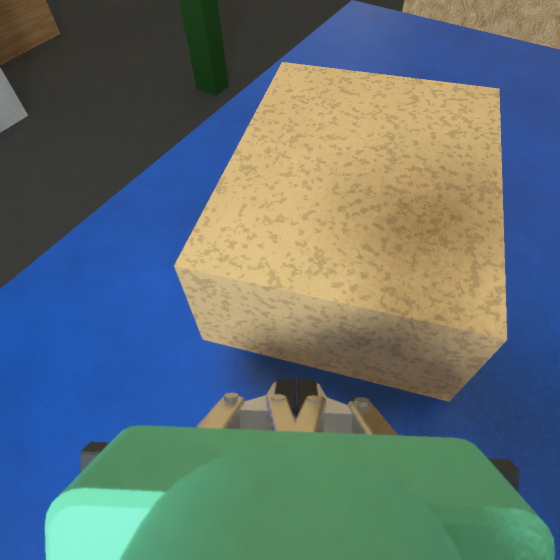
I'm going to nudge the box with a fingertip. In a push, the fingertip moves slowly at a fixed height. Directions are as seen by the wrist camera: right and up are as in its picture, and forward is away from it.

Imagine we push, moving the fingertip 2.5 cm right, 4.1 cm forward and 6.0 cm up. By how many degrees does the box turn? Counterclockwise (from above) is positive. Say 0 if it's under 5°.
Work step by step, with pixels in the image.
The push goes from (296, 400) to (344, 250).
In the image, it goes mostly up.
The center of mass is at (355, 210). Projected to the push's height, it's at (356, 203).
The push's line passes through the center of mass.
Pushing up, through the center of mass, slides it with almost no turn.
Answer: 0

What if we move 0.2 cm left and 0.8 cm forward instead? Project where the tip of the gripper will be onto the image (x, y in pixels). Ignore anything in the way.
(289, 394)

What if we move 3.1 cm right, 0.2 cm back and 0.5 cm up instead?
(379, 388)

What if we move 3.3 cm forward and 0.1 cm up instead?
(293, 377)

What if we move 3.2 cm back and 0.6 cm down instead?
(300, 452)

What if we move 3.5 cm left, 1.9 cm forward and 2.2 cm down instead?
(212, 439)

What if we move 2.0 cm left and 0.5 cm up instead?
(243, 386)
